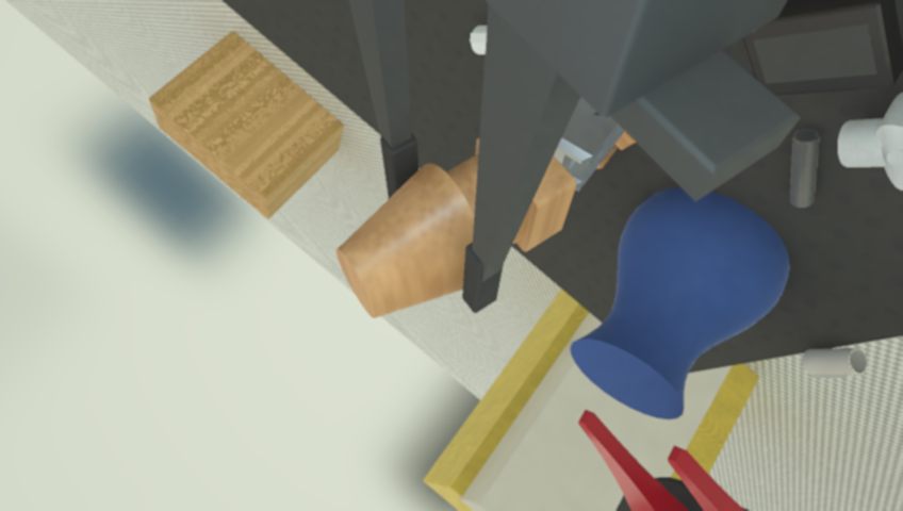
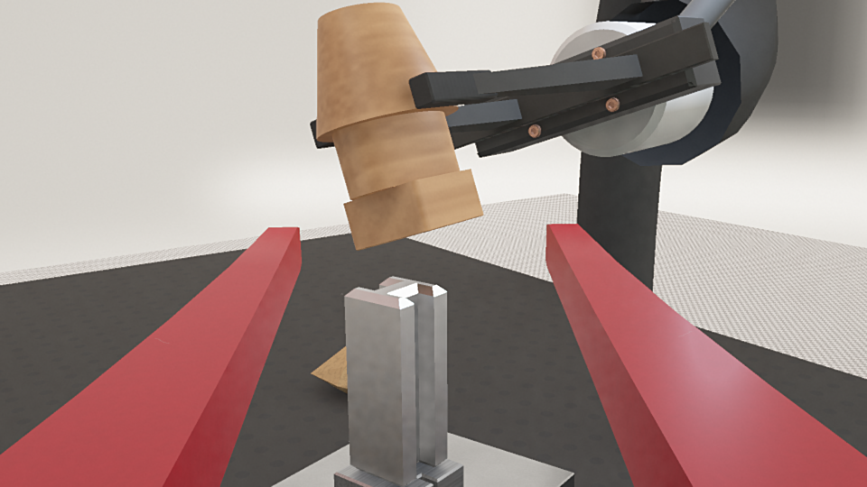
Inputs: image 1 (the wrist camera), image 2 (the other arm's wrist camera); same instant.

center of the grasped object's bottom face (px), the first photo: (539, 175)
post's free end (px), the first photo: (555, 162)
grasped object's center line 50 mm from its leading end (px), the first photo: (395, 261)
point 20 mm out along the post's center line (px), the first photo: (520, 205)
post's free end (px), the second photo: (395, 286)
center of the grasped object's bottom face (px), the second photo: (420, 233)
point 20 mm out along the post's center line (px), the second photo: (394, 215)
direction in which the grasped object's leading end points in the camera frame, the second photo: [0.27, 0.96, 0.02]
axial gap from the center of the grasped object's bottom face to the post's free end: 13 mm
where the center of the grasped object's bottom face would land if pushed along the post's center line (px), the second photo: (421, 279)
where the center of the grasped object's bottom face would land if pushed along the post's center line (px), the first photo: (563, 145)

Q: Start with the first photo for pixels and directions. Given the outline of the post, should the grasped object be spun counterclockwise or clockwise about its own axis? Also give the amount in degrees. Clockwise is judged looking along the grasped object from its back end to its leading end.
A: clockwise, 1°

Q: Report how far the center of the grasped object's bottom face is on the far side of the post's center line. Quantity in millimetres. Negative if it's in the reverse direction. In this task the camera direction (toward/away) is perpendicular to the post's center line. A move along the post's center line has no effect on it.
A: -10

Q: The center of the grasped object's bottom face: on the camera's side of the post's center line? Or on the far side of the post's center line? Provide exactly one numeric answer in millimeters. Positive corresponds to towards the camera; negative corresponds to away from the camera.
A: 10

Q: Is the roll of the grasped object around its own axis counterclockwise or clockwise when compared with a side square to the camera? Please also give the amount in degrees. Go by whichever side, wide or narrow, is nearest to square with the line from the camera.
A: counterclockwise, 25°

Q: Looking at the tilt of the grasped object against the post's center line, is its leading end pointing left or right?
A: right

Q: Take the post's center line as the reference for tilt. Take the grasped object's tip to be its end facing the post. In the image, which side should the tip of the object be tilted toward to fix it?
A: Left

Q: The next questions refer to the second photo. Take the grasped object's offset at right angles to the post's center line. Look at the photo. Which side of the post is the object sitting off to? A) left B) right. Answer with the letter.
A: B

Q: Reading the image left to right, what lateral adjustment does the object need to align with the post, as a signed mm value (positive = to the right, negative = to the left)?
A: -7 mm
